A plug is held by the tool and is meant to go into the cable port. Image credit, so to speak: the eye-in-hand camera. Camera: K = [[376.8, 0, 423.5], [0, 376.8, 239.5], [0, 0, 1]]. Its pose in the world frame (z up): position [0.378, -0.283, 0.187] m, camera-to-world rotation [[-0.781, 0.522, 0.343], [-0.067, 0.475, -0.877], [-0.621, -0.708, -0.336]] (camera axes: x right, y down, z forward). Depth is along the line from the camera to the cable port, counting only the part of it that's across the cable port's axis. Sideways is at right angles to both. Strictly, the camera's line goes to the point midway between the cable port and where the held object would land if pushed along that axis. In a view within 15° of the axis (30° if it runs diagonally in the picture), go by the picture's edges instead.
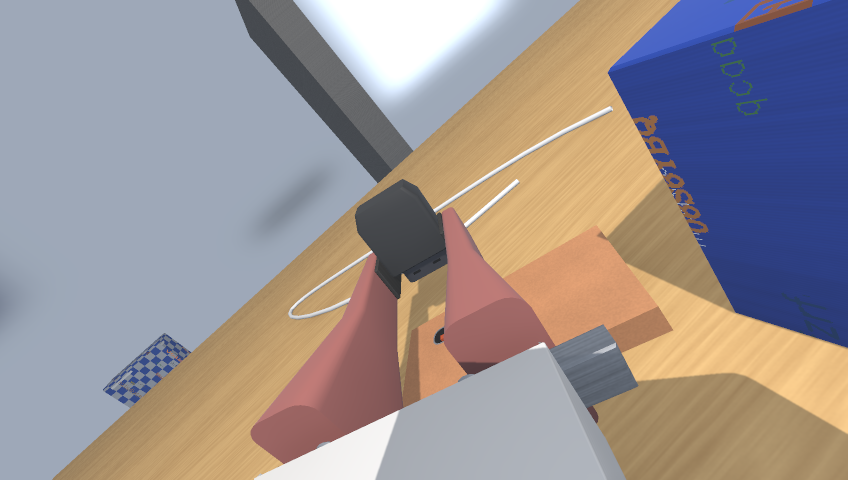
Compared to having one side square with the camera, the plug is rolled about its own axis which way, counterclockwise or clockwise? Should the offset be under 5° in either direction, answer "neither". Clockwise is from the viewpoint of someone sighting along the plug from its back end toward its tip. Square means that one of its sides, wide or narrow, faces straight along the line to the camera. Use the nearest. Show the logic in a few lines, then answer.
Across its tip, its midline runs from [409, 280] to [453, 256]
Square to the camera, that would run from [410, 283] to [451, 253]
So it's rolled about 15° clockwise
Answer: Clockwise
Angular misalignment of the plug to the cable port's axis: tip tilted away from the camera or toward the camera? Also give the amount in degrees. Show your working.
If it were straight, the plug would be seen about 66° from end-on
It's seen about 63° from end-on
Its back end leans 66 - 63 = 3° toward the camera, so its tip points away from the camera
Answer: Away, 3°
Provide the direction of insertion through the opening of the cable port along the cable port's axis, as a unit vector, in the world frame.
[0.00, 0.00, -1.00]
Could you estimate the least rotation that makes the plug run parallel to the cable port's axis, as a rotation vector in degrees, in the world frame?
[2, 6, 0]
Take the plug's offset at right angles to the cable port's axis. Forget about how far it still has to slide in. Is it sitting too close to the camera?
No
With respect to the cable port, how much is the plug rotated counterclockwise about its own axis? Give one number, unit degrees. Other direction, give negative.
6
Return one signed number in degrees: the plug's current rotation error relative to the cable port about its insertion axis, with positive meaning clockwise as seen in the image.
-6
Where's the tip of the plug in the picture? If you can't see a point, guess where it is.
[431, 268]
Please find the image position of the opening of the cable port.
[456, 327]
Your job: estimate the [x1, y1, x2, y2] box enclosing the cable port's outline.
[434, 310, 479, 343]
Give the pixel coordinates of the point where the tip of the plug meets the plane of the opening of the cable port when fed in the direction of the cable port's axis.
[457, 297]
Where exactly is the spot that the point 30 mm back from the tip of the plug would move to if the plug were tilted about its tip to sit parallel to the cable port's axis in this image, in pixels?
[385, 217]
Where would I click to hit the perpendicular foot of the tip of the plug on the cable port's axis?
[427, 295]
